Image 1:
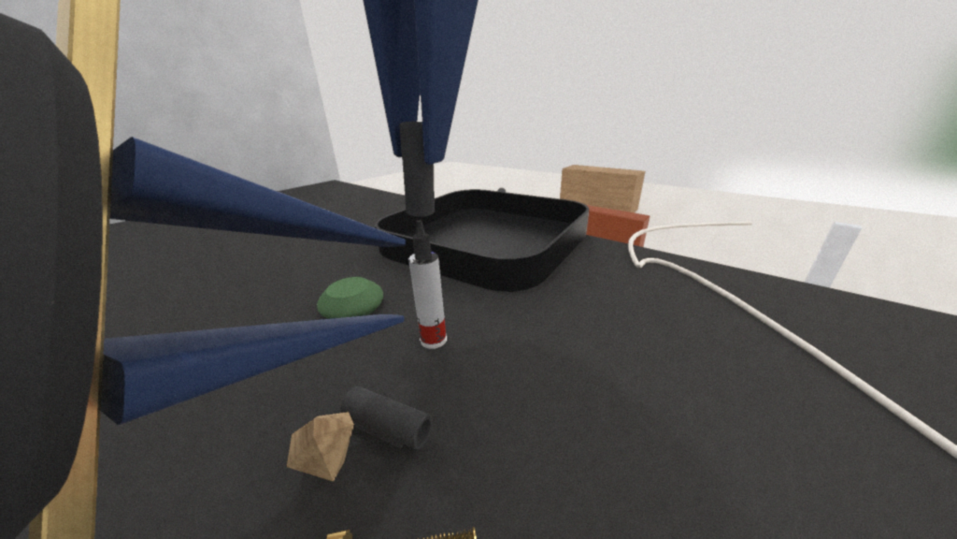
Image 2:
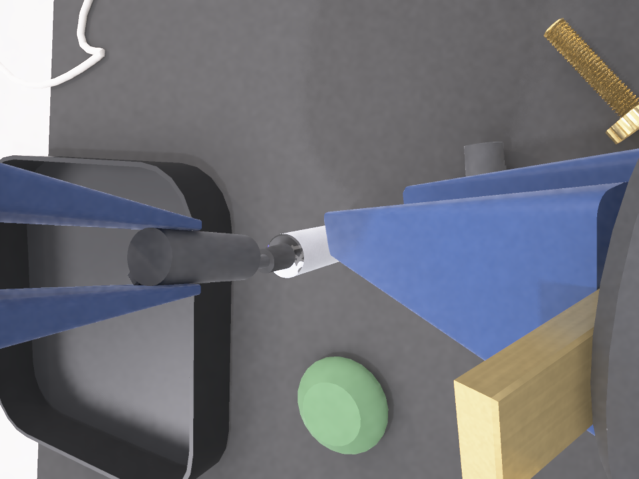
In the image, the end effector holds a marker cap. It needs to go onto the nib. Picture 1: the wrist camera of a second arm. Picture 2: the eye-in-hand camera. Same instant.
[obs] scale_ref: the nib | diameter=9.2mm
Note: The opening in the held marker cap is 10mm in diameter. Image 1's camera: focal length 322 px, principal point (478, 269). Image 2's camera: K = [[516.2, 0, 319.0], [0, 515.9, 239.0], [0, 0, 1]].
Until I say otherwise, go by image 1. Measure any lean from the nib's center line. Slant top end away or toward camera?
away
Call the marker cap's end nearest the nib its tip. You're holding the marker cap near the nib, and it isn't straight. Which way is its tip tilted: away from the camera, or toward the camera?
away
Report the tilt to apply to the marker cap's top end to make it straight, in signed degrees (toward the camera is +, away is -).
-9°
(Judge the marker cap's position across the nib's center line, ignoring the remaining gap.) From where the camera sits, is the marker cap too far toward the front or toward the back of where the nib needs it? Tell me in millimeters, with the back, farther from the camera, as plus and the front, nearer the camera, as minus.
-3.8 mm
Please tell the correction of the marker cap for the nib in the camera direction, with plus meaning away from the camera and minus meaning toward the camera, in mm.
+3.8 mm
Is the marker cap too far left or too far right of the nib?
right
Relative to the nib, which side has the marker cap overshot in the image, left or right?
Right
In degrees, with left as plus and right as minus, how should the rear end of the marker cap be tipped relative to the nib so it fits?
+4°
